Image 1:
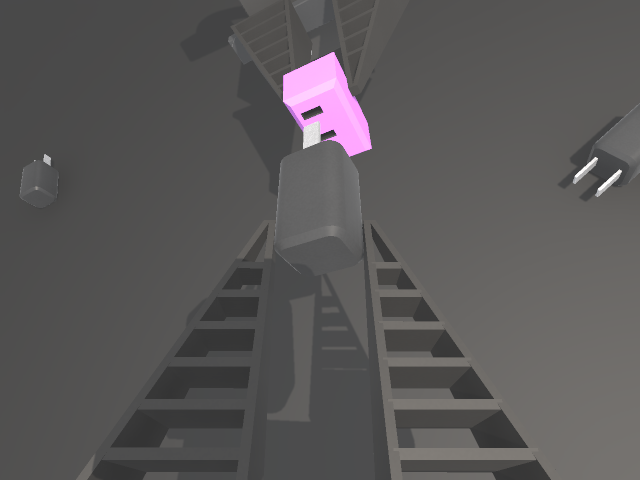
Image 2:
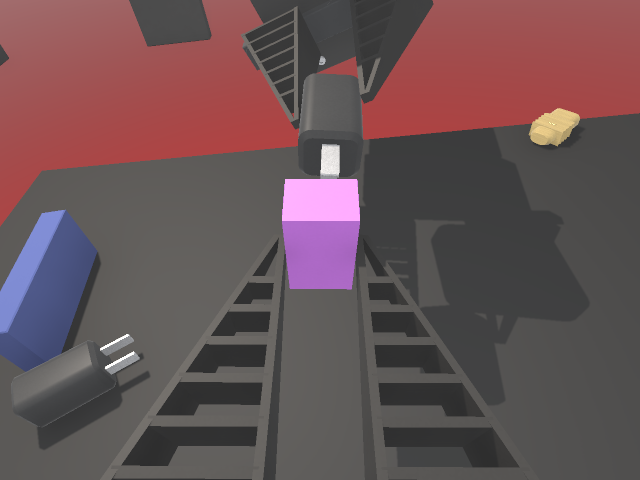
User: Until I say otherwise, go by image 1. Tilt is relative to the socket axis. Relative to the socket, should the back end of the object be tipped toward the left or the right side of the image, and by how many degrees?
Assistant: Toward the right side, 2 degrees
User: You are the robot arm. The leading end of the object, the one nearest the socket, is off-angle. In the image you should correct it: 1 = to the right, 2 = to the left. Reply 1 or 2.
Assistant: 2
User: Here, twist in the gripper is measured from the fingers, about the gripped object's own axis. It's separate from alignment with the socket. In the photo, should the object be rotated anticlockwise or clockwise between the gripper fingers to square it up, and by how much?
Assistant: It should be rotated 27° clockwise between the fingers.
